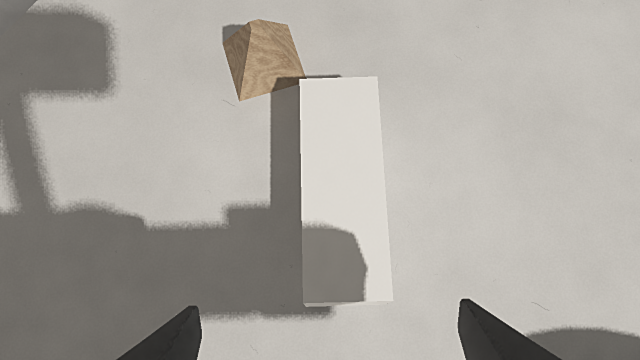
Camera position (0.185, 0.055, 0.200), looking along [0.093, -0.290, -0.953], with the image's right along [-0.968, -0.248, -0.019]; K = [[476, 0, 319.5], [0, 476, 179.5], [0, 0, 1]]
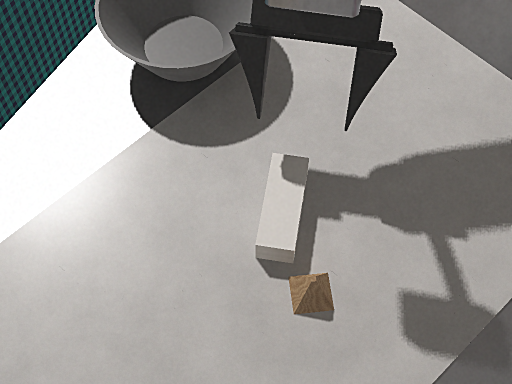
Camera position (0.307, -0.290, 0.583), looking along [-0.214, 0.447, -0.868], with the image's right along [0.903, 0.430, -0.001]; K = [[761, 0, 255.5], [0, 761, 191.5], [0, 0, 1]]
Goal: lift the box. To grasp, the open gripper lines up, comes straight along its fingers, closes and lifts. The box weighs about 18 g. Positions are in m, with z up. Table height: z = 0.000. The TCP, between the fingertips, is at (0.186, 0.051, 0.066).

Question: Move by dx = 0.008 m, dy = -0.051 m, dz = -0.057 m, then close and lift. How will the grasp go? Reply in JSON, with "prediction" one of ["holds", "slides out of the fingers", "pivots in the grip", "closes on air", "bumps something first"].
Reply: {"prediction": "holds"}

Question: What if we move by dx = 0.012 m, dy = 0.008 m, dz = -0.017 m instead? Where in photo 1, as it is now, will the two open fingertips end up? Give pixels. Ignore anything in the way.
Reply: (169, 337) and (401, 332)

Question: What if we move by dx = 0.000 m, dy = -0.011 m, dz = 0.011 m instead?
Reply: (202, 275) and (477, 268)

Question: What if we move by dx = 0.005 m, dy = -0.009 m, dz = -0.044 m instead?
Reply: (225, 294) and (417, 289)

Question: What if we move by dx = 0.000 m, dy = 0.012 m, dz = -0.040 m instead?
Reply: (219, 356) and (422, 352)
